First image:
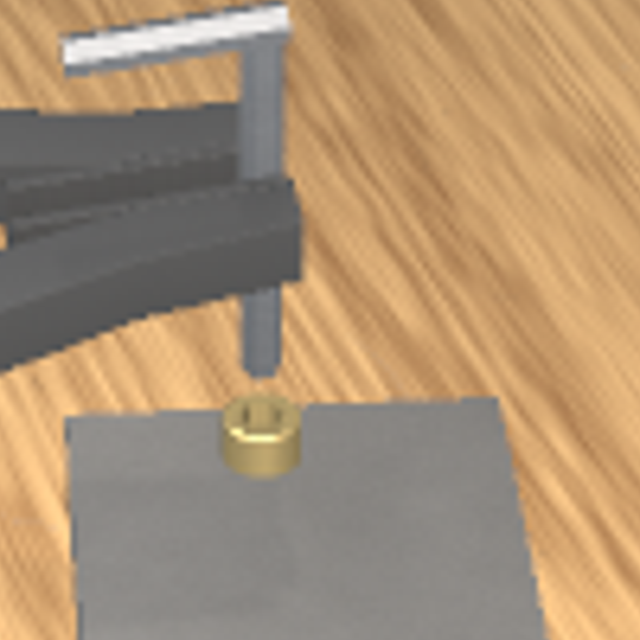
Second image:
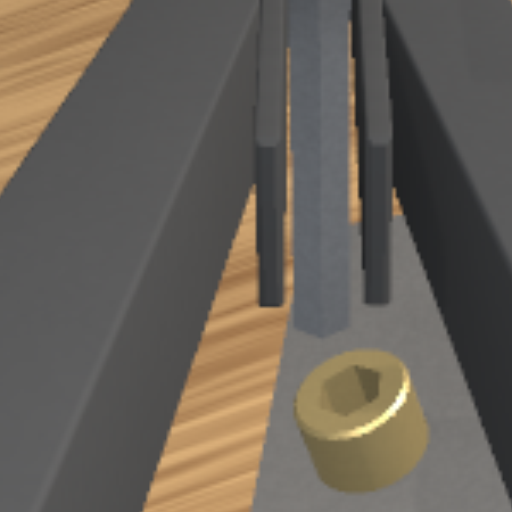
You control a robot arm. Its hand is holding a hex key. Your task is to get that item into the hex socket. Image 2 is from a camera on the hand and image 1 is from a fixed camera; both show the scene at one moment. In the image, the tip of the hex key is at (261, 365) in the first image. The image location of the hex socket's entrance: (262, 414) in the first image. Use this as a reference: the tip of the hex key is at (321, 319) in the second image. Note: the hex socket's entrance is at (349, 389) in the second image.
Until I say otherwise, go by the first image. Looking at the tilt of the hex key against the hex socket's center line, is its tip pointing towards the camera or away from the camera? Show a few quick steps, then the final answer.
Tip at (261, 365)
50 mm back along its center line: (262, 138)
If it were straight, that would be at (263, 63)
The difference has a component of 61.1 px towards the camera
At about 4.13 px/mm, that's 61.1 / 4.13 = 14.8 mm
Its back end leans asin(14.8 / 50) = 17° that way, so its tip points away from the camera
So: Away
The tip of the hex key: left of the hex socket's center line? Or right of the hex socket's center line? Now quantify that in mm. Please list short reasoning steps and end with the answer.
Tip at (261, 365), hex socket at (262, 414)
Gap along the axis ≈ 8.5 mm
Pushed straight in, it lands at (261, 414)
Its miss has a component of 0.8 px left
Scale that way ≈ 7.24 px/mm
Offset = 0.8 / 7.24 = 0.1 mm
So: Left, 0.1 mm
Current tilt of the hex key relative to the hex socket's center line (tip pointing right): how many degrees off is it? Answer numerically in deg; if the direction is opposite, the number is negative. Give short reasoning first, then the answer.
Tip at (261, 365)
50 mm back along its center line: (262, 138)
If it were straight, that would be at (263, 63)
The difference has a component of 0.4 px left
At about 7.74 px/mm, that's 0.4 / 7.74 = 0.1 mm
Its back end leans asin(0.1 / 50) = 0° that way
So: 0
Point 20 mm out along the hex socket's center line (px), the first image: (262, 299)
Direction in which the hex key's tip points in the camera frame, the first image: [0.16, 0.58, 0.80]
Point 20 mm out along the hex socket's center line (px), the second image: (283, 216)
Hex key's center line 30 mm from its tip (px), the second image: (319, 36)
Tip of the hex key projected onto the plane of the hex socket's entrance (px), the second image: (349, 390)
